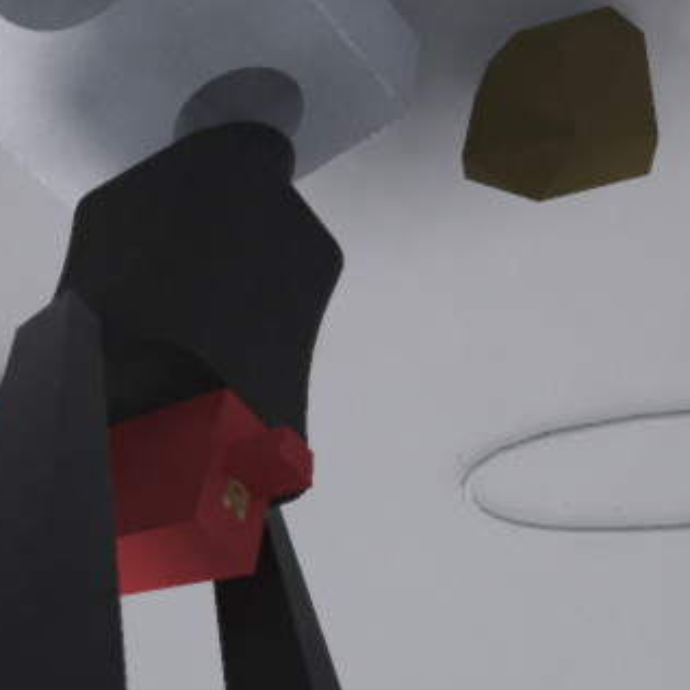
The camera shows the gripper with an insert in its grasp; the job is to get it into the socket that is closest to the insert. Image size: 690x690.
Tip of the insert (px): [227, 169]
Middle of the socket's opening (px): [235, 124]
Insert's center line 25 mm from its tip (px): [197, 270]
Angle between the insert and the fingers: 22°
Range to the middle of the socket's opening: 16.8 cm
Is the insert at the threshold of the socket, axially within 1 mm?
No
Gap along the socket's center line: 10.3 mm
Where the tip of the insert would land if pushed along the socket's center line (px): [238, 134]
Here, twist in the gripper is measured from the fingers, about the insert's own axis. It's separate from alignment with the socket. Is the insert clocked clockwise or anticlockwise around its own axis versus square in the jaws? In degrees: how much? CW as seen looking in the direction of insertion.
0°
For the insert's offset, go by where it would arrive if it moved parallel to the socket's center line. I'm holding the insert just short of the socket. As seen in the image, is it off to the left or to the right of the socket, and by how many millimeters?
To the right, 1.0 mm
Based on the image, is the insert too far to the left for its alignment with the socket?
No
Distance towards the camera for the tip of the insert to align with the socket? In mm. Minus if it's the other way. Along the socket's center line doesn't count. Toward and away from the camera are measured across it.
+1.8
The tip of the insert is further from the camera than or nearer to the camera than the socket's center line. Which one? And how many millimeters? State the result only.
1.8 mm further
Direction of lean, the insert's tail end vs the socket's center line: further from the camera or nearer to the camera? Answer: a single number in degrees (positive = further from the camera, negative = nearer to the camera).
+1
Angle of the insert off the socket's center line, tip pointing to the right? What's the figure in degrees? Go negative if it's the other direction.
-1
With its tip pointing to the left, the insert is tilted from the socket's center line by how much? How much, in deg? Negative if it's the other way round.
+1
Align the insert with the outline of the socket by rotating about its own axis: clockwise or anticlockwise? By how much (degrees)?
6° anticlockwise
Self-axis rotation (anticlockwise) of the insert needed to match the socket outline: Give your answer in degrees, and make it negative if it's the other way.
+6
